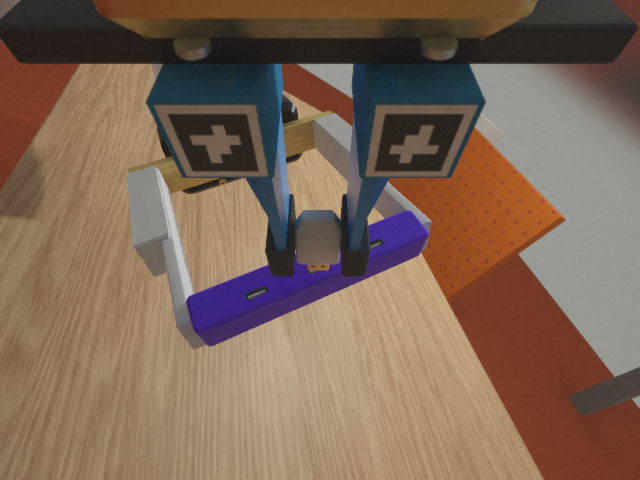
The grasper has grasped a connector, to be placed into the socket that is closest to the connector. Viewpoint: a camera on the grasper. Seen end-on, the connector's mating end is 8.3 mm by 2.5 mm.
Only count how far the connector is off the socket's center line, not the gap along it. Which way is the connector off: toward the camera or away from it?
Toward the camera, 2.9 mm.
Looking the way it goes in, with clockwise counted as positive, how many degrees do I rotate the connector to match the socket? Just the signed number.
-25
